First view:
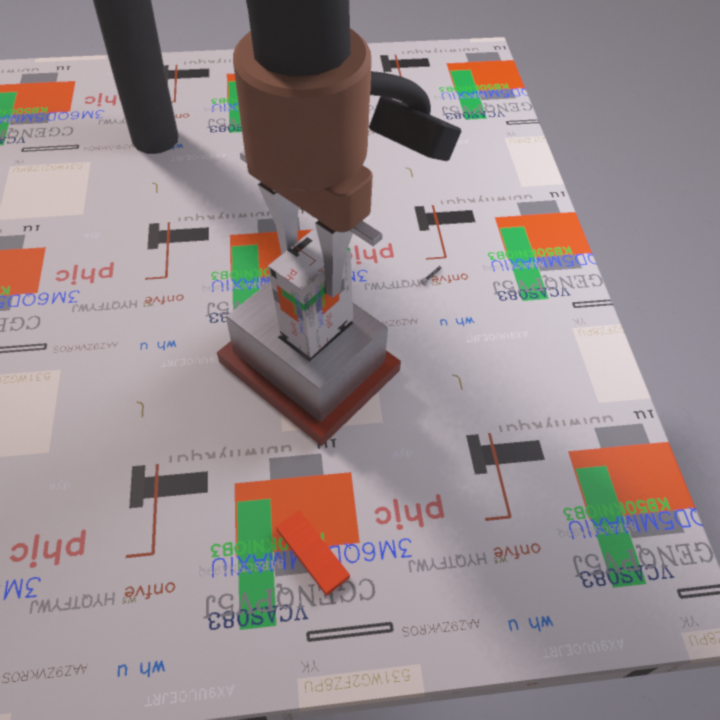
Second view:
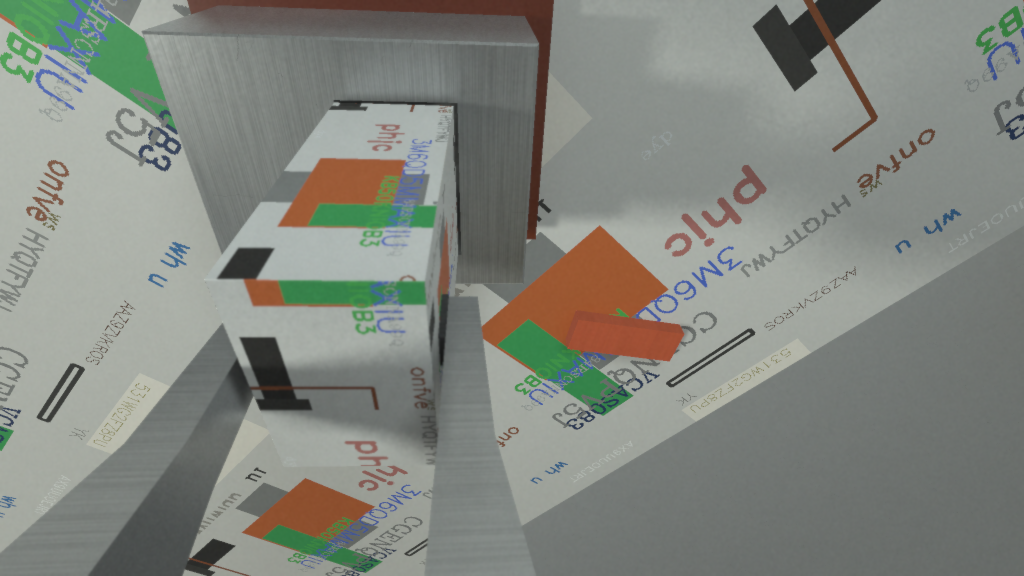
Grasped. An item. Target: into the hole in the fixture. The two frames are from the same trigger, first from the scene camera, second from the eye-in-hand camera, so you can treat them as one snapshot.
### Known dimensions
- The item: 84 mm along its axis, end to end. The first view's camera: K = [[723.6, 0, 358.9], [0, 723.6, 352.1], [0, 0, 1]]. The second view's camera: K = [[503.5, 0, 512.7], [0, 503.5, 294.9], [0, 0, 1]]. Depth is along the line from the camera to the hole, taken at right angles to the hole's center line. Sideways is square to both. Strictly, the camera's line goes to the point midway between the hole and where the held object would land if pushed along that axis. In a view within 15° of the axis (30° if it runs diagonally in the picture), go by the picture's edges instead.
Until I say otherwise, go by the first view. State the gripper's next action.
Swing the item's rear end 2° right, pivoting on its tip. Move the item 1.0 mm left and 1.0 mm to the near side. Then slide it straight in.
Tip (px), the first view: (317, 326)
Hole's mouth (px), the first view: (315, 330)
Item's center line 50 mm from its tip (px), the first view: (312, 287)
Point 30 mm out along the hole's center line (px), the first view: (314, 306)
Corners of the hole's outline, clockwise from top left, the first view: (277, 337), (322, 300), (353, 322), (309, 362)
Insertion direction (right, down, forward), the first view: [-0.02, 0.57, 0.82]
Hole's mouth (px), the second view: (404, 185)
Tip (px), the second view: (402, 185)
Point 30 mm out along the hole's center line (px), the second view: (391, 231)
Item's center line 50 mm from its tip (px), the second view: (374, 280)
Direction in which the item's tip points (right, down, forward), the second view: [-0.04, -0.62, 0.78]
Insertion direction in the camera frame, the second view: [-0.06, -0.60, 0.80]
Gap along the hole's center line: 3.1 mm
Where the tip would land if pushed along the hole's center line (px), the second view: (403, 181)
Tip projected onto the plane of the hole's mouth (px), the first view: (317, 329)
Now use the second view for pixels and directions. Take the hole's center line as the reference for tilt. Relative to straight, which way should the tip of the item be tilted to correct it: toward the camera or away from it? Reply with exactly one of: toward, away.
away
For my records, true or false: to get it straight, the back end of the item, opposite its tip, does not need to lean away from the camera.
True
